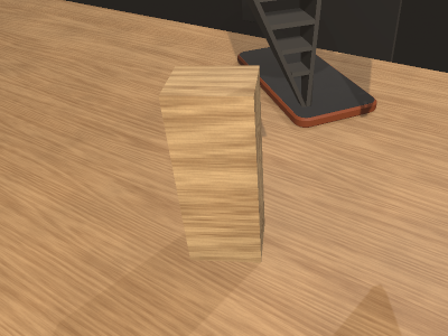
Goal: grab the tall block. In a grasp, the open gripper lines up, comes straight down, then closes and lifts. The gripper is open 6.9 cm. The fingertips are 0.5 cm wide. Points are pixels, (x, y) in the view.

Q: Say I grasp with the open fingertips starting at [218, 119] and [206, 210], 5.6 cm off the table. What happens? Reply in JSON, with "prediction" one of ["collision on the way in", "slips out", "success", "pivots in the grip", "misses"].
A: {"prediction": "success"}
